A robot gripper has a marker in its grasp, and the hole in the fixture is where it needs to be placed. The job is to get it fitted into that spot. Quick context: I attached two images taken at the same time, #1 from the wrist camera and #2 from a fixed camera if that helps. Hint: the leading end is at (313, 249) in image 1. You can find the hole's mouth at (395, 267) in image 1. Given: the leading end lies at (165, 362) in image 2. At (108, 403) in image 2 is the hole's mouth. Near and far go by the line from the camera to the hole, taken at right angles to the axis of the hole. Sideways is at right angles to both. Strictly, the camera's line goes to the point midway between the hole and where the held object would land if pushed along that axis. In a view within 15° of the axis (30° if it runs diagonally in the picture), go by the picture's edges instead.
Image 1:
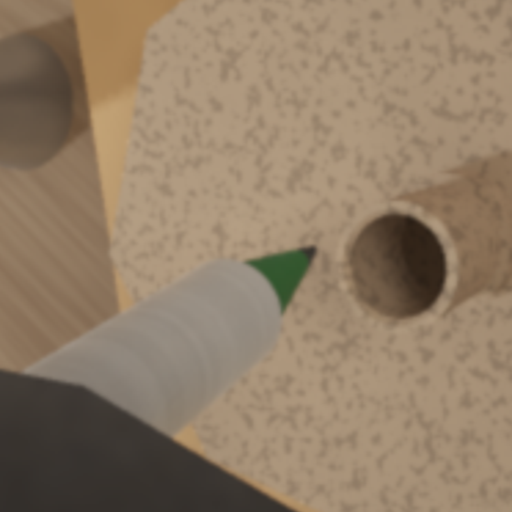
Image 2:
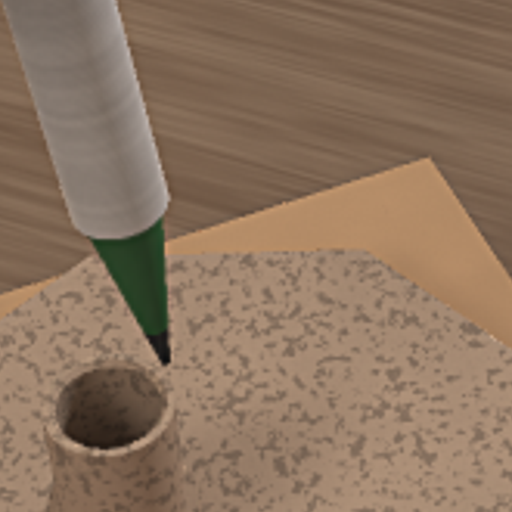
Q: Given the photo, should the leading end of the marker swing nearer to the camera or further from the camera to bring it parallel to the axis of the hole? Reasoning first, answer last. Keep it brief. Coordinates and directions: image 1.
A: If it were straight, the marker would be seen about 27° from end-on
It's seen about 24° from end-on
Its tail end leans 27 - 24 = 3° nearer to the camera, so its leading end points further from the camera
Answer: Nearer
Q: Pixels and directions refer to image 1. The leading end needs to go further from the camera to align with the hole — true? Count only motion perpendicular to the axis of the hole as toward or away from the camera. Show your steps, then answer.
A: Image 1: leading end at (313, 249), hole at (395, 267)
Image 2: leading end at (165, 362), hole at (108, 403)
Let g be the gap along the axis, d the offset away from image 1's camera, and s the offset downward in image 1
s ≈ -7.4 mm
In image 1 it looks 10.5 mm out along the axis: 0.39 g + 0.92 d + 0.05 s = 10.5
In image 2 it looks 5.0 mm out along the axis: 0.65 g + 0.37 d + 0.67 s = 5.0
Solving: g = 11.3 mm, d = 7.0 mm
Answer: No
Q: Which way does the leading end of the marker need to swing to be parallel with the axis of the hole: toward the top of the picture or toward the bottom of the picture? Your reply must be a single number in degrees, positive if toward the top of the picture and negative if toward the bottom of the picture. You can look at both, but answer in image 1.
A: -8
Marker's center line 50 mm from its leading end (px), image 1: (165, 360)
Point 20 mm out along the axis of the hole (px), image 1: (346, 290)
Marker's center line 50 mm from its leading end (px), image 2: (91, 111)
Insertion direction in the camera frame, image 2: [-0.01, 0.65, 0.76]
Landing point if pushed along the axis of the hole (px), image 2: (171, 409)
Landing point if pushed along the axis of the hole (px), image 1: (343, 239)
